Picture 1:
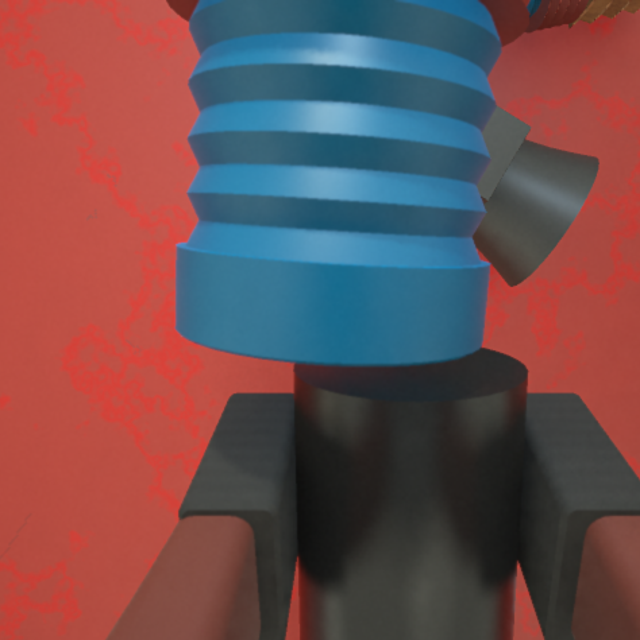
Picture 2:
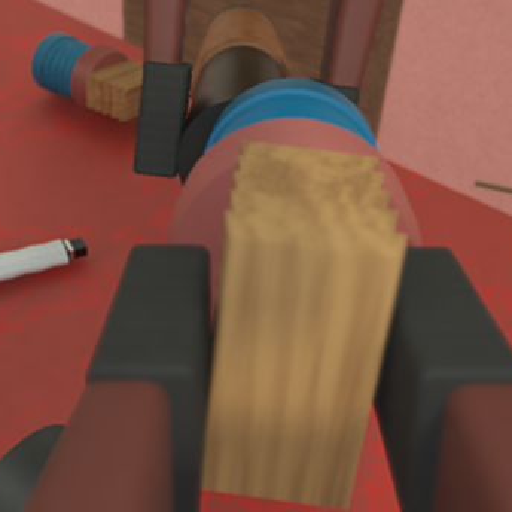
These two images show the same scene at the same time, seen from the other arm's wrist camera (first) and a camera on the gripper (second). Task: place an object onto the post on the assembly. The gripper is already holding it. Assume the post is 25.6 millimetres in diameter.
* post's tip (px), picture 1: (409, 364)
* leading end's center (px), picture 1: (331, 331)
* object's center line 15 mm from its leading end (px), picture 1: (339, 184)
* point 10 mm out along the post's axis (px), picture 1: (410, 275)
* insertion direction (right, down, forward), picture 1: [0.00, 0.98, 0.21]
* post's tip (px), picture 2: (243, 163)
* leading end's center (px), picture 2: (290, 160)
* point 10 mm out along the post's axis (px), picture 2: (243, 181)
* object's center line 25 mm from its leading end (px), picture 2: (291, 215)
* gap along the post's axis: 4.6 mm
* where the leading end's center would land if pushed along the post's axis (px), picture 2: (289, 152)
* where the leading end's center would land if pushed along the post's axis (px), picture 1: (331, 372)

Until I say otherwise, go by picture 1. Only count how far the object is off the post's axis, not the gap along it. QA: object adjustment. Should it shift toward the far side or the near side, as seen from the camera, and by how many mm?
Far side, 3.3 mm

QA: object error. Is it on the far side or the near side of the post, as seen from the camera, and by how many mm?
Near side, 3.3 mm

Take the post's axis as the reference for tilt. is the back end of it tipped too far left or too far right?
right

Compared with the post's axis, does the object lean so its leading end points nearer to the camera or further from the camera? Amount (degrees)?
1.7° nearer

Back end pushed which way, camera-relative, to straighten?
Toward the camera.

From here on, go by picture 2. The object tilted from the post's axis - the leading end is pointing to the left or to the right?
right

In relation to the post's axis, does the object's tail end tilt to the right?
no
